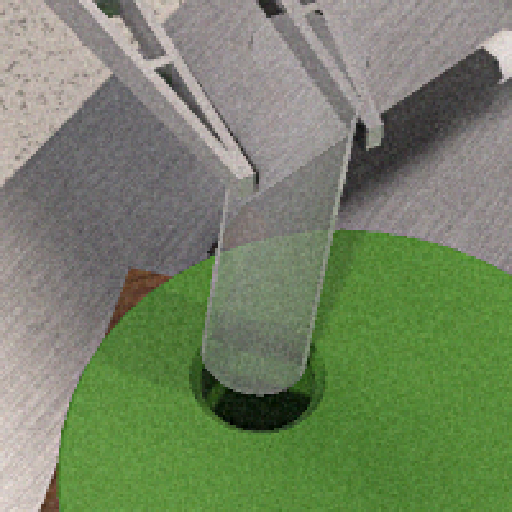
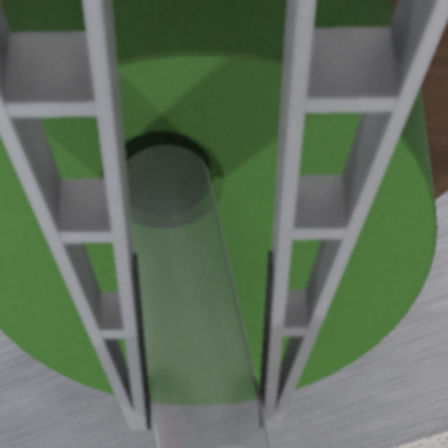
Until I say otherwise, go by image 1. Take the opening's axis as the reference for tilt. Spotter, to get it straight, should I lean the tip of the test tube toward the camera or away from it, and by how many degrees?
Away from the camera, 7.3°

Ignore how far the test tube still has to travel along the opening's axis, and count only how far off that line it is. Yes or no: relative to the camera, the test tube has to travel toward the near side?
Yes

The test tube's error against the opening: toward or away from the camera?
Away

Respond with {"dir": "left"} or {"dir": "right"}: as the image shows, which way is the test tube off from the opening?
{"dir": "left"}

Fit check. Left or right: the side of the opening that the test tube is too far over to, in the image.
Left

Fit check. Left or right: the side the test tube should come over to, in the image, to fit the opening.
Right

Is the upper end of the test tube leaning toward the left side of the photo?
No
